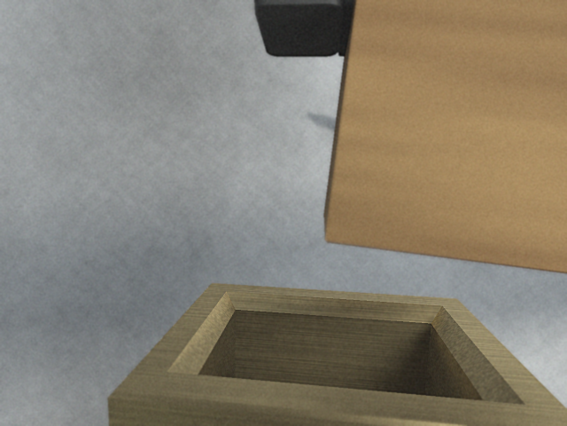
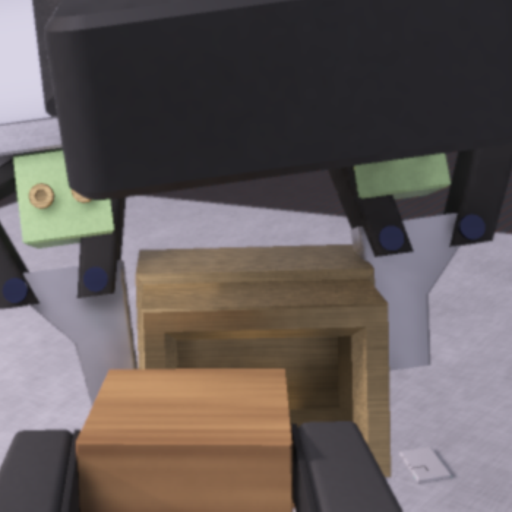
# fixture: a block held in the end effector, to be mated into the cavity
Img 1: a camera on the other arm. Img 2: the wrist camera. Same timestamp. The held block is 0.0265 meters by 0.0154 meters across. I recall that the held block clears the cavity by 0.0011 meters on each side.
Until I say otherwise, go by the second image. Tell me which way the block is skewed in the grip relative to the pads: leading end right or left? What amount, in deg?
Right, 5 degrees
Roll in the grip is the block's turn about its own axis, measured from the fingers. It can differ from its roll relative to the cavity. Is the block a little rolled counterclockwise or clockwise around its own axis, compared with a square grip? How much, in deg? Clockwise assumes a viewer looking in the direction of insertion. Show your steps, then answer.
Across its leading end, its midline runs from (111, 418) to (286, 418)
Square in the fingers, that would run from (111, 418) to (286, 418)
So it's rolled about 0°
Answer: 0 degrees
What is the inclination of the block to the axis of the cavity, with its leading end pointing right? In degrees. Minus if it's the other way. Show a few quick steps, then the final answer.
Leading end at (198, 418)
20 mm back along its center line: (189, 473)
If it were straight, that would be at (202, 475)
The difference has a component of 12.2 px left
At about 7.58 px/mm, that's 12.2 / 7.58 = 1.6 mm
Its rear end leans asin(1.6 / 20) = 5° that way, so its leading end points right
Answer: 5
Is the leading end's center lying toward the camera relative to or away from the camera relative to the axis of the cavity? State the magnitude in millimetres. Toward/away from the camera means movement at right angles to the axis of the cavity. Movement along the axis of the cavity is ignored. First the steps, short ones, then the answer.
The second image: leading end at (198, 418), cavity at (266, 394)
The first image: leading end at (442, 242), cavity at (333, 331)
Let g be the gap along the axis, d the offset away from the second image's camera, and s the offset to the right in the second image
s ≈ -11.2 mm
In the second image it looks 0.9 mm out along the axis: 0.35 g + 0.93 d + 0.09 s = 0.9
In the first image it looks 10.7 mm out along the axis: 0.89 g + 0.44 d - 0.09 s = 10.7
Solving: g = 12.1 mm, d = -2.5 mm
Answer: Toward, 2.5 mm
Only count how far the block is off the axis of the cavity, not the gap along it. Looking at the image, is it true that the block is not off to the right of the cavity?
Yes
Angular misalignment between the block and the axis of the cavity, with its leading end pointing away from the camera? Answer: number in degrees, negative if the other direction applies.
1
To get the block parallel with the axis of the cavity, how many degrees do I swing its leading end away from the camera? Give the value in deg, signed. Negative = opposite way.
-1
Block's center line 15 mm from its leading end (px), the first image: (468, 103)
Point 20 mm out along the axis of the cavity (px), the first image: (341, 166)
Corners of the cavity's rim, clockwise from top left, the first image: (235, 296), (432, 310), (490, 388), (194, 362)
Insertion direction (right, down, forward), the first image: [-0.03, 0.99, 0.15]
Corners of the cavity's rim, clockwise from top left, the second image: (177, 343), (353, 339), (355, 445), (180, 448)
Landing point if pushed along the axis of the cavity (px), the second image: (196, 390)
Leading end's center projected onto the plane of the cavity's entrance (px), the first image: (432, 342)
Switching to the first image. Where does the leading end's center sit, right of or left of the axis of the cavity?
Right
